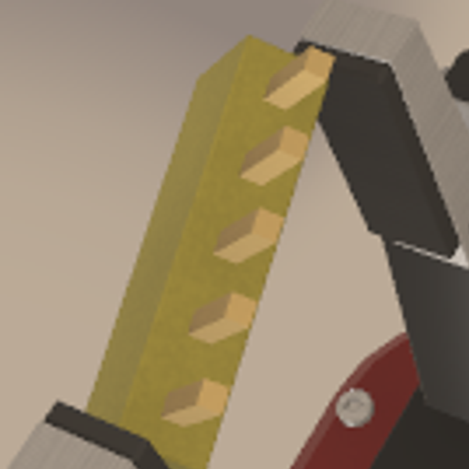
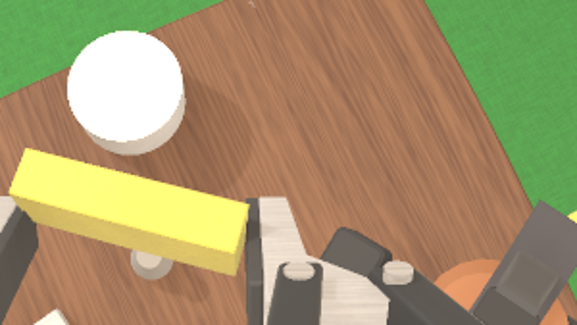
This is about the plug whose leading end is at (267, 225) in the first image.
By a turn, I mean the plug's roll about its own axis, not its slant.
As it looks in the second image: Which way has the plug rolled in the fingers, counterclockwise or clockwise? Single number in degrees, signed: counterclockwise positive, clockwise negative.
-15
